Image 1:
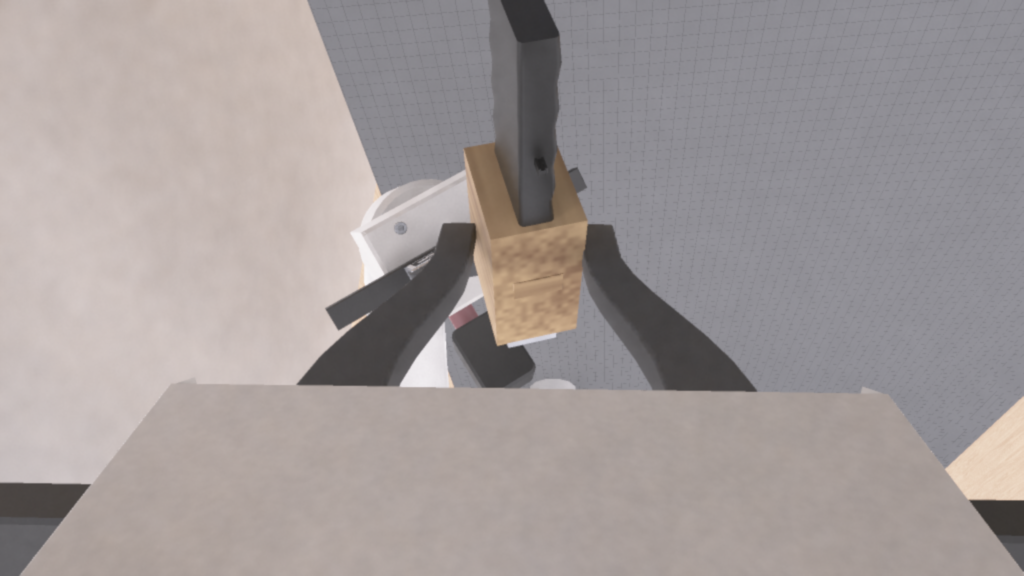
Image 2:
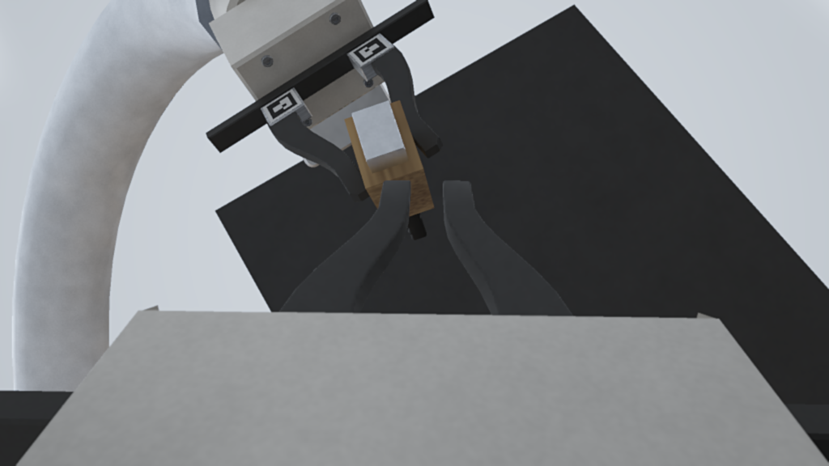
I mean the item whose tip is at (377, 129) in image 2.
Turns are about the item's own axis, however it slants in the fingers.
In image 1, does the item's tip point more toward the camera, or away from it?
Away

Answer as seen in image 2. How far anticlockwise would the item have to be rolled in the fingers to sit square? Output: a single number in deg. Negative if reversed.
15
